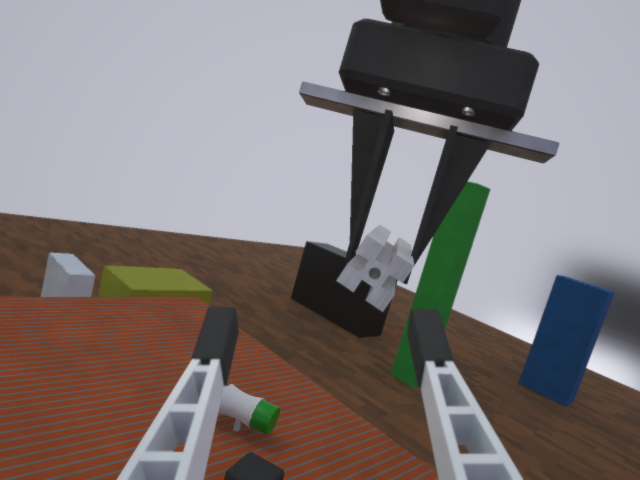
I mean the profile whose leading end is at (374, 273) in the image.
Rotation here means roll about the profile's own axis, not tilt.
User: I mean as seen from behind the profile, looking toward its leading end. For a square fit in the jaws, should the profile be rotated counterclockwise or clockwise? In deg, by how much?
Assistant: Clockwise, 17 degrees

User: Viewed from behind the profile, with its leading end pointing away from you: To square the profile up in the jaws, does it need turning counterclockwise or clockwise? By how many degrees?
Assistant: Clockwise, 17 degrees

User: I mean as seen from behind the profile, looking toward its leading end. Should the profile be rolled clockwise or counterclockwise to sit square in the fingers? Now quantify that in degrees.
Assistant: Clockwise, 17 degrees

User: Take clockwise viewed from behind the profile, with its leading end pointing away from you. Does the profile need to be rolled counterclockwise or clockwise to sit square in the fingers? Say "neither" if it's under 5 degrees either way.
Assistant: Clockwise
